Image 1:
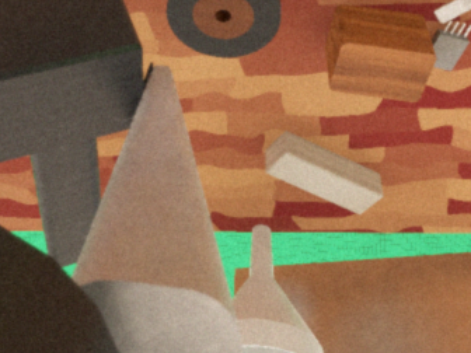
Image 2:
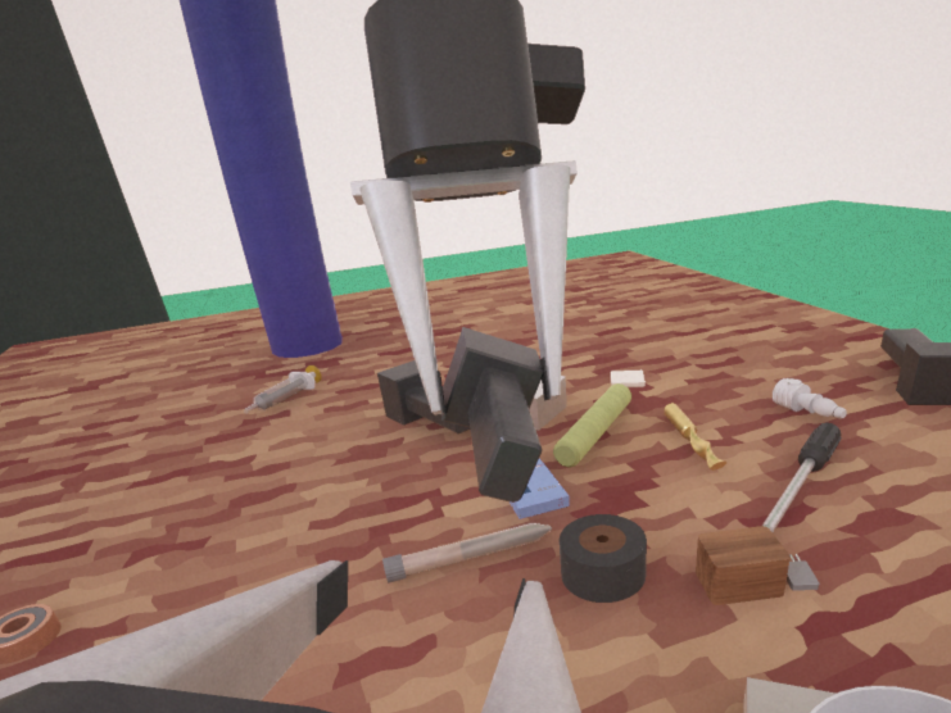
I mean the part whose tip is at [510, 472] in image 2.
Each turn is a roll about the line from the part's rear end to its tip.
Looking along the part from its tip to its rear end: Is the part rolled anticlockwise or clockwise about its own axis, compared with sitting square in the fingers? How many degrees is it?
25° clockwise
